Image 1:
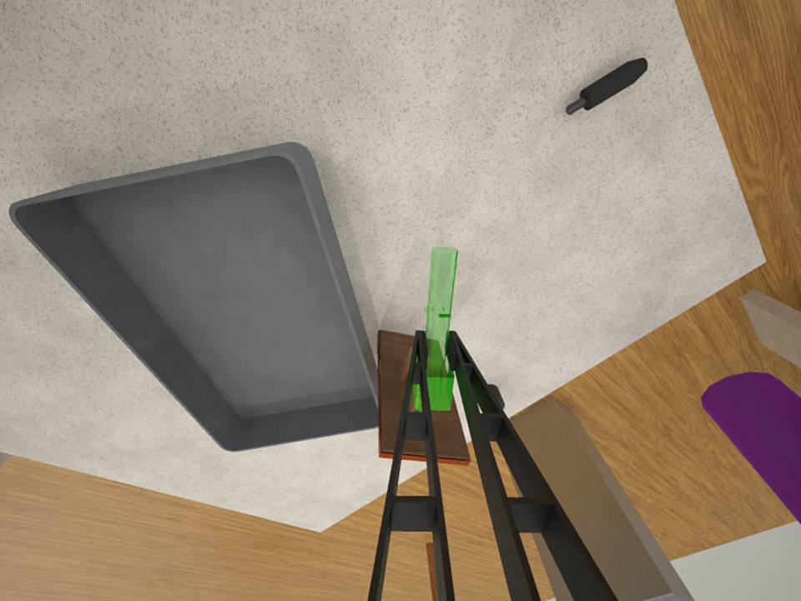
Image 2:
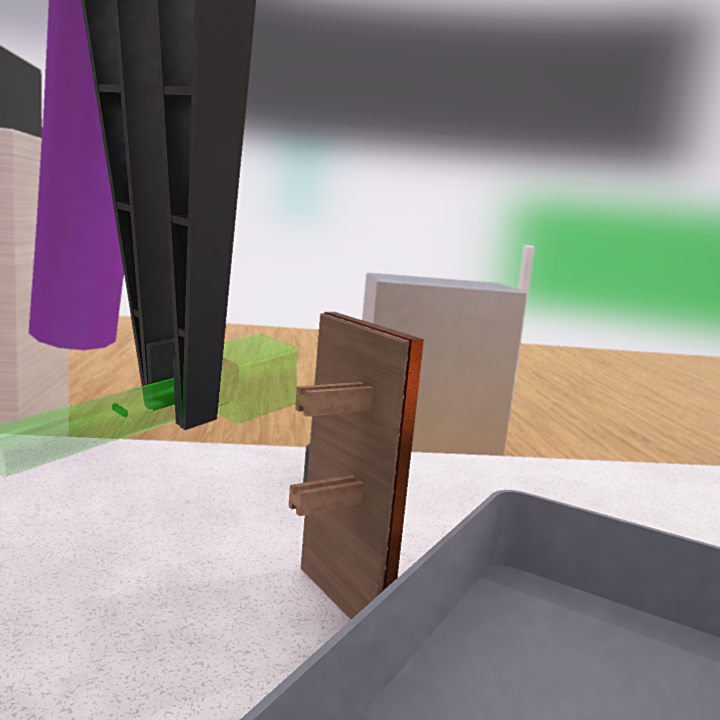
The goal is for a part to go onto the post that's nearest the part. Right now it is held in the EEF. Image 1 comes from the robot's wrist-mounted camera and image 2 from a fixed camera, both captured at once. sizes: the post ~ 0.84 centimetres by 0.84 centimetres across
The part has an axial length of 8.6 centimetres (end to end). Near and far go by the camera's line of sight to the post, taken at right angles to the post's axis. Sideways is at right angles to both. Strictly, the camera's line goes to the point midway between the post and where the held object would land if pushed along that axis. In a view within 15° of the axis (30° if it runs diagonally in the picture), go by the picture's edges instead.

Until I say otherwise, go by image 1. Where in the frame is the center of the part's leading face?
(430, 397)

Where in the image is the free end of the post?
(422, 392)

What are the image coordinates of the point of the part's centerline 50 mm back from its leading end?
(438, 321)

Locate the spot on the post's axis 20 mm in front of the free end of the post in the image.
(434, 370)

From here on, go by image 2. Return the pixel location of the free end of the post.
(301, 401)

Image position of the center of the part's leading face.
(277, 368)

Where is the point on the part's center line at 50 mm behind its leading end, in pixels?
(137, 410)

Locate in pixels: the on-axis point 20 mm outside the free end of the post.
(246, 405)

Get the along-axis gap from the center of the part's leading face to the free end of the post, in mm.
10.1 mm

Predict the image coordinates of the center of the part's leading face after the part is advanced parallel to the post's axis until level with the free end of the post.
(304, 366)

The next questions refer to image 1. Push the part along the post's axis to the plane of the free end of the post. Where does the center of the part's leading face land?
(425, 408)

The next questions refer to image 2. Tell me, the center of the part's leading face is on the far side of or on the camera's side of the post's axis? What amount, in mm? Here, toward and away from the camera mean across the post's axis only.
Camera's side, 3.8 mm

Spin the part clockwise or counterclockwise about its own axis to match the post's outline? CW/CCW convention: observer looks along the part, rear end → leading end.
Counterclockwise

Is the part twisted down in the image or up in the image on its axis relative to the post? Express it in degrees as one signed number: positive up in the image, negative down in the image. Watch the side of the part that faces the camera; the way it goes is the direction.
-5.2

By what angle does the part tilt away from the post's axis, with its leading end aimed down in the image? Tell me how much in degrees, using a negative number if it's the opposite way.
-11.3

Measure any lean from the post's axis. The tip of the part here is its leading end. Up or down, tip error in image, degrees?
Up 11.3°

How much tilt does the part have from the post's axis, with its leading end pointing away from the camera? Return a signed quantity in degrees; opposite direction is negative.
12.2

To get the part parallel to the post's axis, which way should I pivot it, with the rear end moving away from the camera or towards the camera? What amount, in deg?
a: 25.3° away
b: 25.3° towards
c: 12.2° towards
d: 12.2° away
d
